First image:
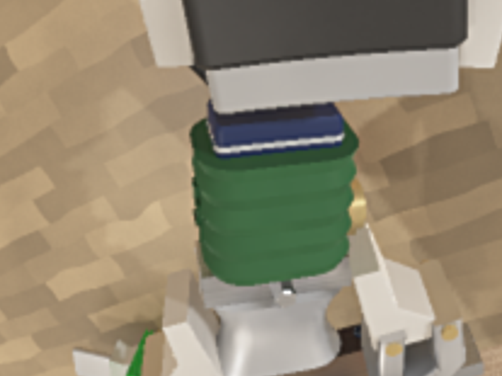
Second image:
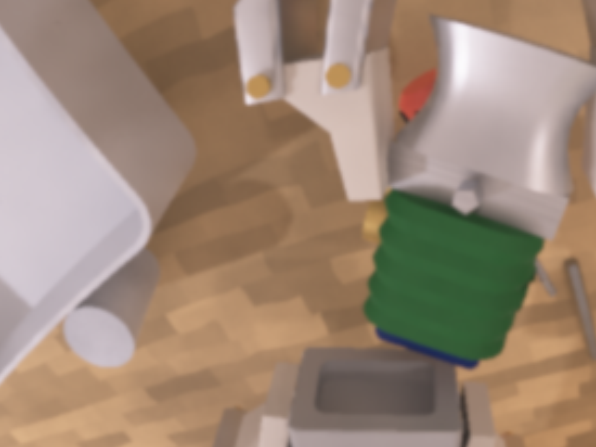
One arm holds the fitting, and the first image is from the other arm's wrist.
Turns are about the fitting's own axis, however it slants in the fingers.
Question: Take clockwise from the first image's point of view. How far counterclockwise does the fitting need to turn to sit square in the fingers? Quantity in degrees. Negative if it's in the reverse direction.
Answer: -10

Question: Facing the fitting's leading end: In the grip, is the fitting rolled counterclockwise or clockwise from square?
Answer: counterclockwise

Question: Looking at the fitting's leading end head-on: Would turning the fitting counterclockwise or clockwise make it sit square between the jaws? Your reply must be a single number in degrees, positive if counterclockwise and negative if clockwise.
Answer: -10

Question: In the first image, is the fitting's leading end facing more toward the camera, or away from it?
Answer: toward
